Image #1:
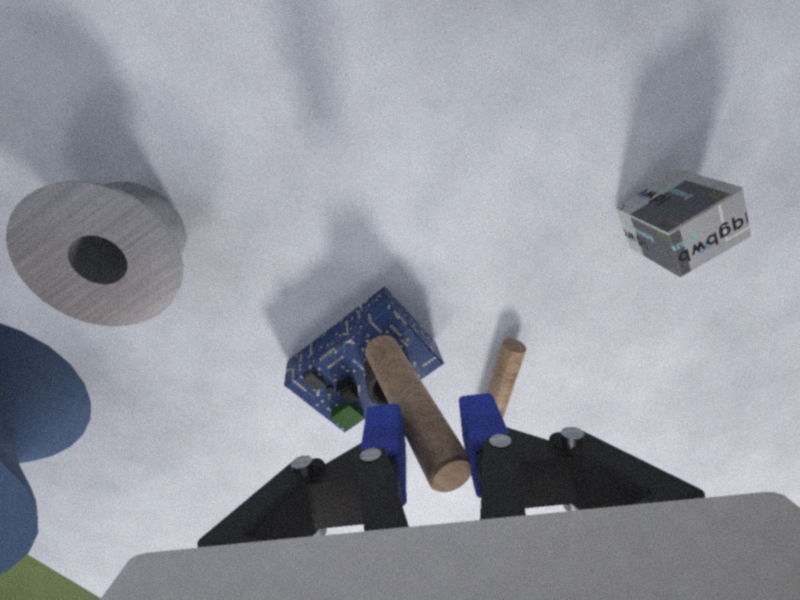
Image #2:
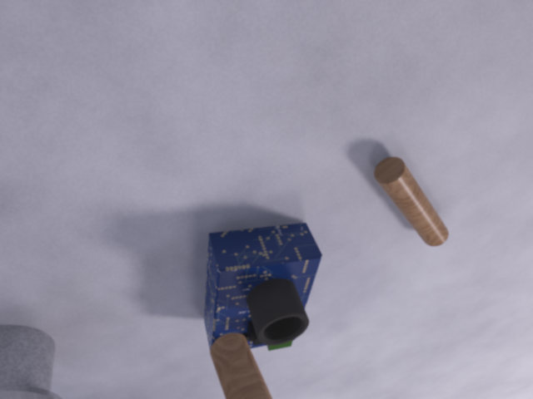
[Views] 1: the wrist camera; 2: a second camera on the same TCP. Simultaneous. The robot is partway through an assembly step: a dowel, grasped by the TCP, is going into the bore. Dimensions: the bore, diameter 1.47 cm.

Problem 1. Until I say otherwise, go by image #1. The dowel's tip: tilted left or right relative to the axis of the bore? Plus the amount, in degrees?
11 degrees left

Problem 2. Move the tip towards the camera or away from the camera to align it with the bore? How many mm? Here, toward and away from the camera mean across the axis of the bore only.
26.0 mm away

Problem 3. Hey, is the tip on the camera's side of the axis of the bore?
yes

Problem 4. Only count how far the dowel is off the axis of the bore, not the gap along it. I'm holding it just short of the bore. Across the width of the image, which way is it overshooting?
To the left.

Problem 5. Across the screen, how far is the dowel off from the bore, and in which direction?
1.0 mm to the left
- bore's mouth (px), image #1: [391, 389]
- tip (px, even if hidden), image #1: [381, 348]
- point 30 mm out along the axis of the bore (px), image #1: [403, 447]
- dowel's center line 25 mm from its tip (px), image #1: [405, 392]
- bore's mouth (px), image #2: [283, 330]
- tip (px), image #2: [227, 344]
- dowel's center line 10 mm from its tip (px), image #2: [237, 371]
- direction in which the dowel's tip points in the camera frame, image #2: [-0.39, -0.50, 0.77]
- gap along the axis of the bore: 7.9 mm
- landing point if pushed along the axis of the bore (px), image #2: [222, 323]
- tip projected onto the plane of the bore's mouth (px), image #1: [378, 336]

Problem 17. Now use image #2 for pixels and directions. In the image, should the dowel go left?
No

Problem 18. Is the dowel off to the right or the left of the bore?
It's off to the left.
